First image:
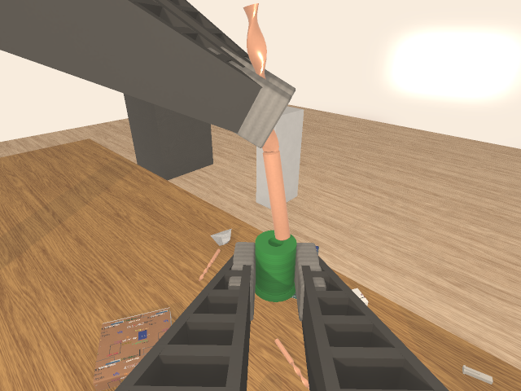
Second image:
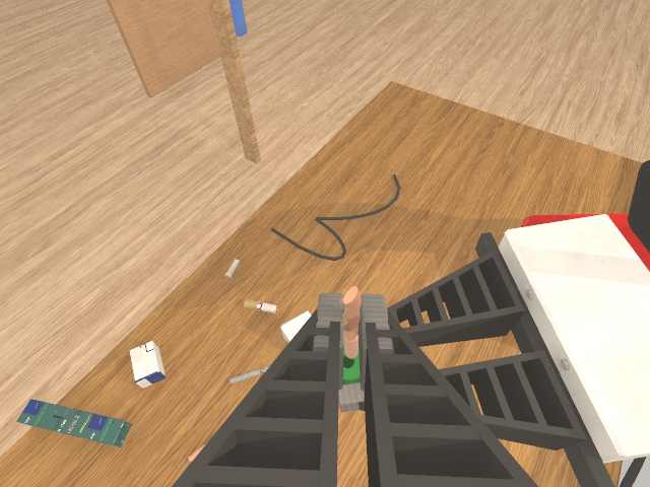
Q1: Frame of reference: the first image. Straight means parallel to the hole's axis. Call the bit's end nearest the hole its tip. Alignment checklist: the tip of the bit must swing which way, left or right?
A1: left
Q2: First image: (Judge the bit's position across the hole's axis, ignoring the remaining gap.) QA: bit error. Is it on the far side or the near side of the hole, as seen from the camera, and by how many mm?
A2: Near side, 2.0 mm
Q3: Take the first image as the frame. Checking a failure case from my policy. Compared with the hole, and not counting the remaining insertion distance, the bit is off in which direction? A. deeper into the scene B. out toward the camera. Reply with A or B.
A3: B
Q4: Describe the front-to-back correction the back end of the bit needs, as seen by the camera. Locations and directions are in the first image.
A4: Leaning toward the camera
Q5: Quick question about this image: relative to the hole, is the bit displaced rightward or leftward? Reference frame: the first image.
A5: It's displaced rightward.
